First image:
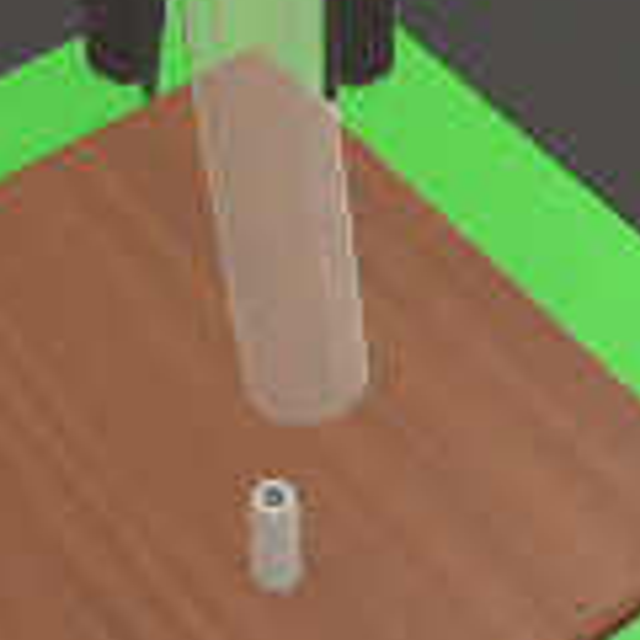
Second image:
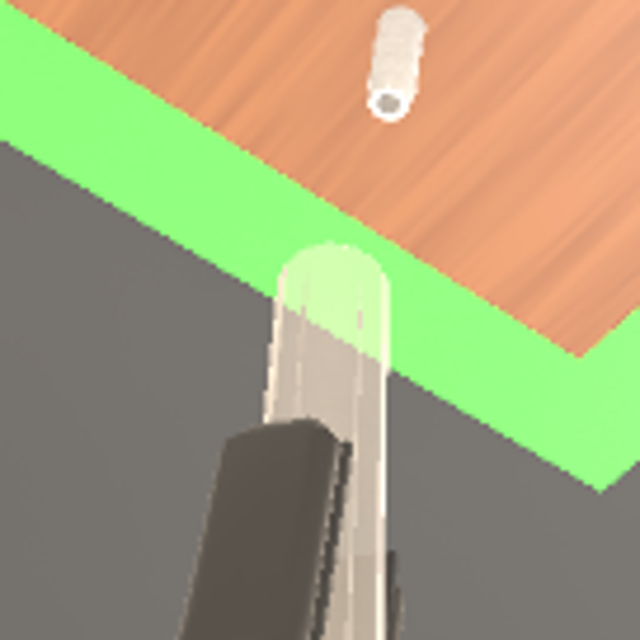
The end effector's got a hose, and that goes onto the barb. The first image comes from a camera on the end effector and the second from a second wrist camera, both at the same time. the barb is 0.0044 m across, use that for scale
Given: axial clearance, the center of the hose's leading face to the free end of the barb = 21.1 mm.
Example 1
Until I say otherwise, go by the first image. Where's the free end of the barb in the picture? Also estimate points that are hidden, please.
(273, 496)
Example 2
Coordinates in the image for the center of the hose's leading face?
(307, 382)
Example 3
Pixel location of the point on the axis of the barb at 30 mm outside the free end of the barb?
(266, 268)
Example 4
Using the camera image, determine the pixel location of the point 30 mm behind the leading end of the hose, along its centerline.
(258, 57)
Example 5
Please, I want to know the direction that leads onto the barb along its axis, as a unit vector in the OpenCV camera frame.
[0.00, 0.68, 0.73]
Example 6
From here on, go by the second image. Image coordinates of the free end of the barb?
(388, 104)
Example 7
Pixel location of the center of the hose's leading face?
(333, 288)
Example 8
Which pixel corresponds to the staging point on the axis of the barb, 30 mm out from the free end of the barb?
(351, 327)
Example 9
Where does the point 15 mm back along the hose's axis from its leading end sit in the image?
(327, 394)
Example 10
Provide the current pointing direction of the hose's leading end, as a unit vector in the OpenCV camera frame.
[-0.10, -0.58, 0.81]
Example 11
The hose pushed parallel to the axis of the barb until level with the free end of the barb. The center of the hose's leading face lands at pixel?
(361, 137)
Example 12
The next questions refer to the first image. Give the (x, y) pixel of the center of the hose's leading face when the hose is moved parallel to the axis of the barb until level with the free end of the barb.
(308, 532)
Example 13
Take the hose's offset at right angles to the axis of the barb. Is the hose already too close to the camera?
Yes
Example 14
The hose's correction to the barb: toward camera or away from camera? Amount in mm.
Away from camera, 3.6 mm.
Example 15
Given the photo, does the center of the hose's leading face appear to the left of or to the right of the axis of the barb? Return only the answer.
Right
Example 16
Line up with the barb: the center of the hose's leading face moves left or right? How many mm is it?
Left, 2.9 mm
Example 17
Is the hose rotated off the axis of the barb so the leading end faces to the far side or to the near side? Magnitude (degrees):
Near side, 7°
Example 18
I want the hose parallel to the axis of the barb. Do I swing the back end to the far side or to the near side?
Near side
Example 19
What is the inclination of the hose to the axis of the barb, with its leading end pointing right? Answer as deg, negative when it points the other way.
6
